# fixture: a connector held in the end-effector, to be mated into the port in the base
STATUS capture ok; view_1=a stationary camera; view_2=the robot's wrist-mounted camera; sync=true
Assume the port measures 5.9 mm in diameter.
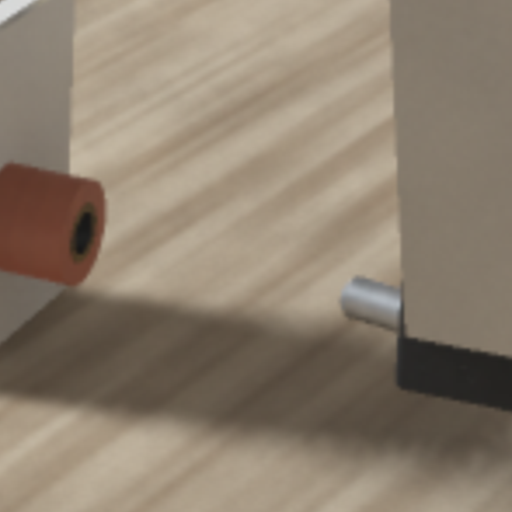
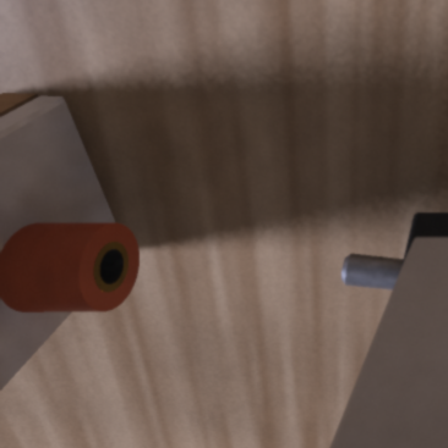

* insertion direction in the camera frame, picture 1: [-0.90, -0.20, 0.38]
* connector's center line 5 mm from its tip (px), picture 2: (373, 271)
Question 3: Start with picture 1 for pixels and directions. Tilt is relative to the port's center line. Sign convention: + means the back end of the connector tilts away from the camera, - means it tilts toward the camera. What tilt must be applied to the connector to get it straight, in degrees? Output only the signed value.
+7.9
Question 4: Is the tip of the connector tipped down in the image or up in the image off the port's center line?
up
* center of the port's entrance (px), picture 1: (83, 233)
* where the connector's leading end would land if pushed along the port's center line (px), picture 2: (114, 269)
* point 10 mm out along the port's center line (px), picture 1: (152, 248)
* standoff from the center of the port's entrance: 38 mm
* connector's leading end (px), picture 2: (343, 268)
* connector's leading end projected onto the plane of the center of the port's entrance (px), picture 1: (80, 236)
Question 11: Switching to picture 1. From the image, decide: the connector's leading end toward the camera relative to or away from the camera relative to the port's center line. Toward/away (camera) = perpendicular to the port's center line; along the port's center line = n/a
toward
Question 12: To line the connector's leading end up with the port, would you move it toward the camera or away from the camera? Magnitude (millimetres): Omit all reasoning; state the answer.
1 mm away
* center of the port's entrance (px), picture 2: (111, 266)
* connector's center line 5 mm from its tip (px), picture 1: (381, 305)
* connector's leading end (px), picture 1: (347, 294)
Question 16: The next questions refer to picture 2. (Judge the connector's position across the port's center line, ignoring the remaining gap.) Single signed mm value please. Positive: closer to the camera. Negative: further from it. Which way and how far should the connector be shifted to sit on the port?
1
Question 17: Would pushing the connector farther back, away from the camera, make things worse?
Yes
